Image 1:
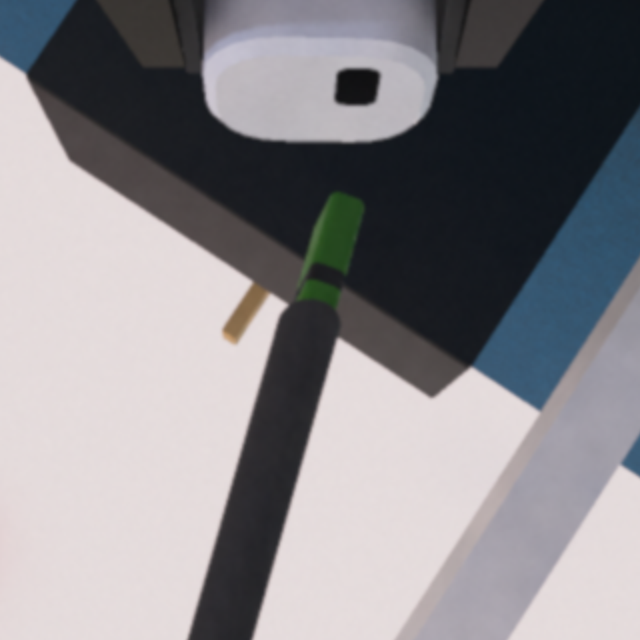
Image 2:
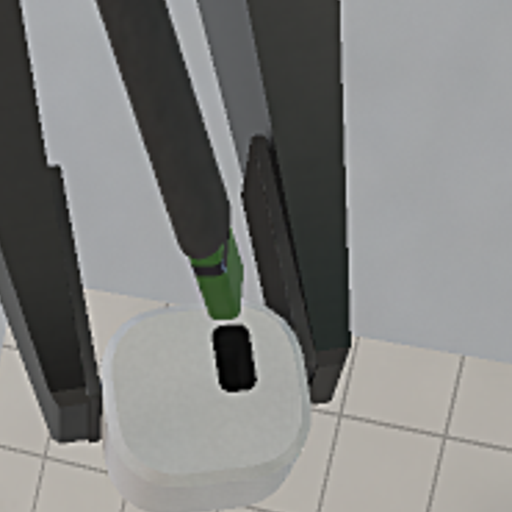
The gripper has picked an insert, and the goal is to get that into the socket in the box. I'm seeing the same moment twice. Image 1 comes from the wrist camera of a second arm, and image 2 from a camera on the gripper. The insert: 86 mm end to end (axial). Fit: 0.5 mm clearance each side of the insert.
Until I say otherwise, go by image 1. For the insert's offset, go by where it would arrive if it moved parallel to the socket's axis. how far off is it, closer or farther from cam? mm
closer, 3 mm
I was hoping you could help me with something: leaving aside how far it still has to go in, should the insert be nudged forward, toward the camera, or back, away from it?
back
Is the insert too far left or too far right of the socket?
left
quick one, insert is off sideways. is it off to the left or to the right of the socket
to the left
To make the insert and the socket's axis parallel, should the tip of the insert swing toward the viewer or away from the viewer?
toward
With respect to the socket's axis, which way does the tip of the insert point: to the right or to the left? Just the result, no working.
right
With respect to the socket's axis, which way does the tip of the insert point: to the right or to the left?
right
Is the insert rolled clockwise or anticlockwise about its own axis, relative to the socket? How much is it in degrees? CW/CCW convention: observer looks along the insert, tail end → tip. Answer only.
12° clockwise
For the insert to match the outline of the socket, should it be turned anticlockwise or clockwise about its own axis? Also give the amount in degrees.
12° anticlockwise
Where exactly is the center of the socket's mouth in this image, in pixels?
(356, 87)
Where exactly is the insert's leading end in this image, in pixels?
(339, 215)
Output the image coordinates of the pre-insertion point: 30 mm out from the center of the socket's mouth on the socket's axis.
(357, 369)
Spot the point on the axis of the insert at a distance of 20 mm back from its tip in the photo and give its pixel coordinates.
(291, 385)
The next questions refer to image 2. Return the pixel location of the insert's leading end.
(226, 293)
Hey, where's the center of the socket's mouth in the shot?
(234, 357)
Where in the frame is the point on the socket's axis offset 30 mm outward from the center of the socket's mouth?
(264, 264)
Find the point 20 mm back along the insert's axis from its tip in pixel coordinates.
(190, 181)
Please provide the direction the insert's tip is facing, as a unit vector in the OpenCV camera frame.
[0.27, 0.46, 0.84]
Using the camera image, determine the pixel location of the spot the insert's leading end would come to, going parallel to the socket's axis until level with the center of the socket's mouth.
(214, 337)
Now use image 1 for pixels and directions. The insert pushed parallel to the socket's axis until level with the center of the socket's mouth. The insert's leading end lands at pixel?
(339, 74)
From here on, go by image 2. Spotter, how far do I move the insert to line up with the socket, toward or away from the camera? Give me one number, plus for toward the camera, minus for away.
+2 mm
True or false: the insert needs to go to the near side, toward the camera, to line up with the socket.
True
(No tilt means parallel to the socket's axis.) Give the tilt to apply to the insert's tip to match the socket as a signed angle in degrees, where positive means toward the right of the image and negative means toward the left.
-19°
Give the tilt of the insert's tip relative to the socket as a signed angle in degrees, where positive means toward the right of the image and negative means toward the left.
+19°
